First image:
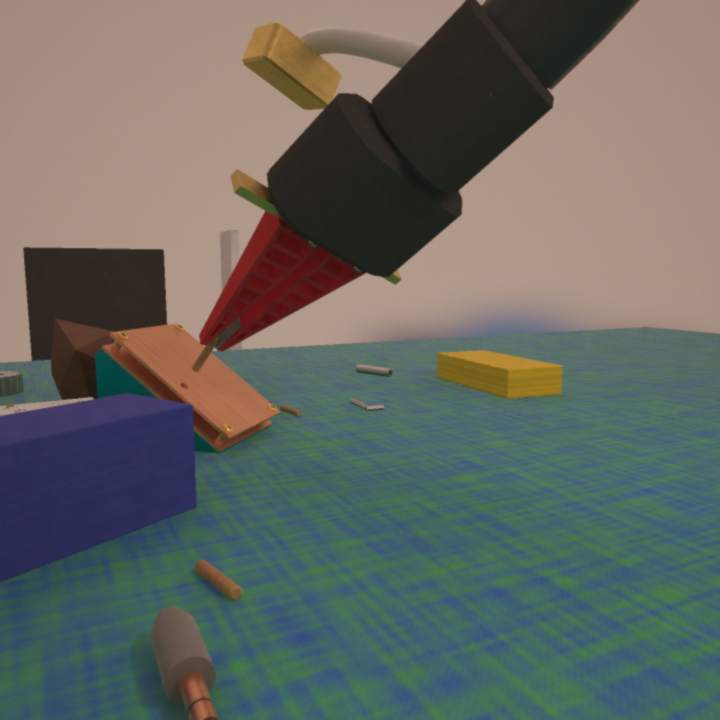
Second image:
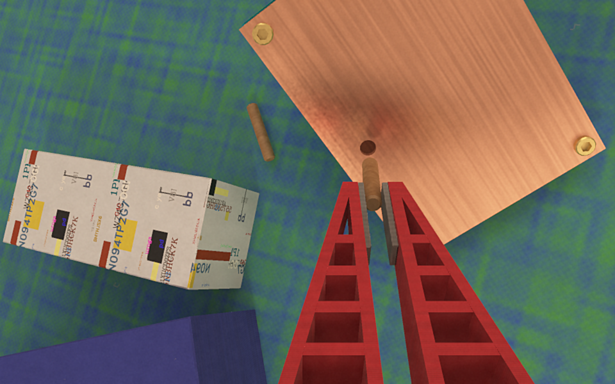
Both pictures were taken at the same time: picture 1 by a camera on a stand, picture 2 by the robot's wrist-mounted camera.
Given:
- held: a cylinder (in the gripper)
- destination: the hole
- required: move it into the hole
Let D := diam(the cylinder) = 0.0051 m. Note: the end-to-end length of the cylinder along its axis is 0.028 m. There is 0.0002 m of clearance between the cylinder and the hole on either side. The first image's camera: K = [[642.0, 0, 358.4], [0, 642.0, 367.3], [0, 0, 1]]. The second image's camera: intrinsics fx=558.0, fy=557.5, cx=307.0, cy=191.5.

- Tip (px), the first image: [194, 370]
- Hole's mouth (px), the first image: [184, 385]
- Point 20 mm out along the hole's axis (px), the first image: [200, 362]
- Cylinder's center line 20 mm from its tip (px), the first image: [210, 346]
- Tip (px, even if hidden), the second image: [369, 164]
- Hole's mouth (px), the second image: [368, 147]
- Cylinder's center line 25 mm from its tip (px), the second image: [372, 199]
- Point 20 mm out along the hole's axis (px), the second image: [373, 168]
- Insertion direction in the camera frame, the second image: [0.02, -0.39, 0.92]
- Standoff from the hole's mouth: 13.8 mm
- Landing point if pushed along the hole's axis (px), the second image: [366, 150]
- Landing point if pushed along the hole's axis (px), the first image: [184, 386]
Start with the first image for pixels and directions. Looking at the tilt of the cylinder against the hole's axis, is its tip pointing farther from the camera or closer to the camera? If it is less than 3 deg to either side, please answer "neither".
Farther
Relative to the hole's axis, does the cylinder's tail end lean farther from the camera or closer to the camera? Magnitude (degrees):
Closer, 5 deg
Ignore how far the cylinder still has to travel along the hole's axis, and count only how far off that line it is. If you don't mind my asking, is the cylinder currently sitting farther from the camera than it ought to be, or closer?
closer
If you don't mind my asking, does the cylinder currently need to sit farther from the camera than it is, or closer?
farther
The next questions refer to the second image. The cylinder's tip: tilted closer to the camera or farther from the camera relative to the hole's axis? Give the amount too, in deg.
Closer, 3 deg
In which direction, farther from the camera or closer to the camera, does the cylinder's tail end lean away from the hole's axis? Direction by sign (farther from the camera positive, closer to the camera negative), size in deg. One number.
3
